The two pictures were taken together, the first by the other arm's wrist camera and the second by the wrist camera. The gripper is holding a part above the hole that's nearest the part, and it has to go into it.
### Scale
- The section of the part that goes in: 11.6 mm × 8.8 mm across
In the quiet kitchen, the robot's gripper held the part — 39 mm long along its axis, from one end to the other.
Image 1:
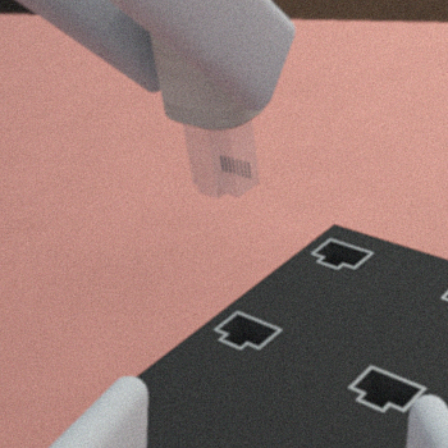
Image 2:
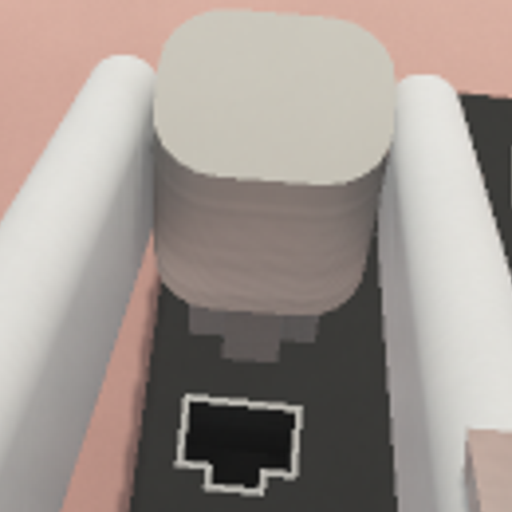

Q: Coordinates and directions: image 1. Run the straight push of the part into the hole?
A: Yes. It's lined up and straight, so push it straight in.
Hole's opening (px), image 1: (247,329)
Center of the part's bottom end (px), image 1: (226,184)
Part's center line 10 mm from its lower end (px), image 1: (219,136)
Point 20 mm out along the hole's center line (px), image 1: (236,253)
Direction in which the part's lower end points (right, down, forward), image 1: [0.09, 0.78, 0.62]
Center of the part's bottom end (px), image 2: (253,305)
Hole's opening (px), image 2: (239,436)
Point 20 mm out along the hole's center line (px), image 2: (246,369)
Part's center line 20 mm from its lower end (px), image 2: (263,210)
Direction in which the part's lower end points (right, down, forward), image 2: [-0.06, 0.55, 0.83]
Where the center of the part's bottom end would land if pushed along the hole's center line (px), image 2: (240,436)
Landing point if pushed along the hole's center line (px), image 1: (248,330)
